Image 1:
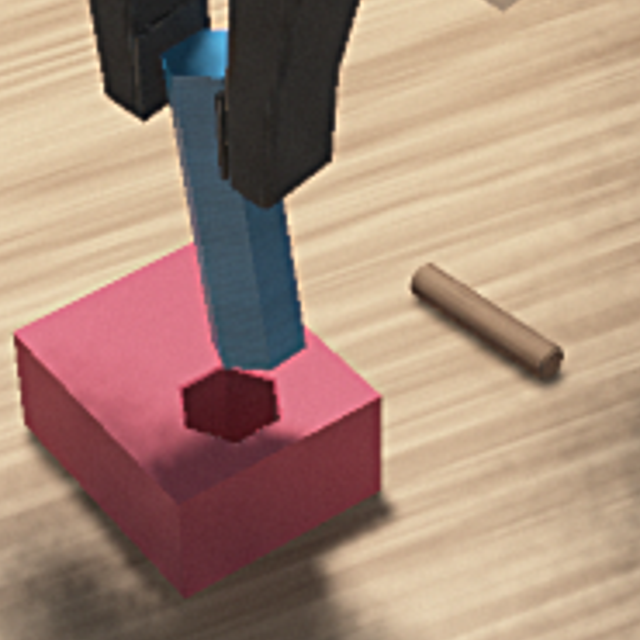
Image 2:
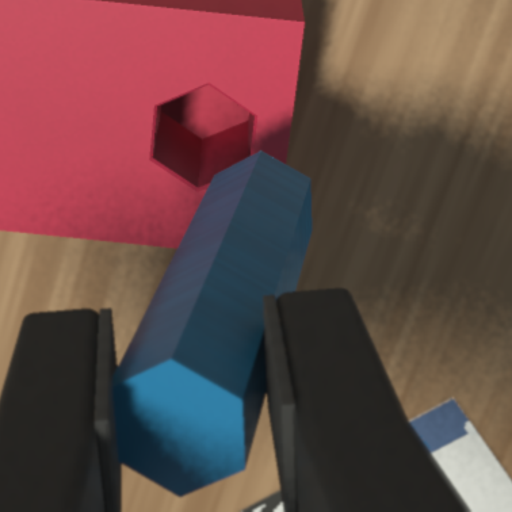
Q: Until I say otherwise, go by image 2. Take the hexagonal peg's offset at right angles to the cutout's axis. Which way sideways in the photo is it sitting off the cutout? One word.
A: right
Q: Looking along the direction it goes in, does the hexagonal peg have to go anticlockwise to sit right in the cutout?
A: No
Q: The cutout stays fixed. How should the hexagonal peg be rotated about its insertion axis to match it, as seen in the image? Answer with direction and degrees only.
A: clockwise 9 degrees
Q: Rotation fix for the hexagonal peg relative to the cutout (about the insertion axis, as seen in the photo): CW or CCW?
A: CW
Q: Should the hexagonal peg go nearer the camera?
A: Yes
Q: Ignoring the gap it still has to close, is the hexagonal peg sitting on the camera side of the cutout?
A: No
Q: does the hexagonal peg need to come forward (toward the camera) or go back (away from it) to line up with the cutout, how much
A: forward, 0.8 mm
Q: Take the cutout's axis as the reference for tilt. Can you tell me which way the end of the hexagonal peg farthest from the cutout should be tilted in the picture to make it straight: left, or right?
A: Right
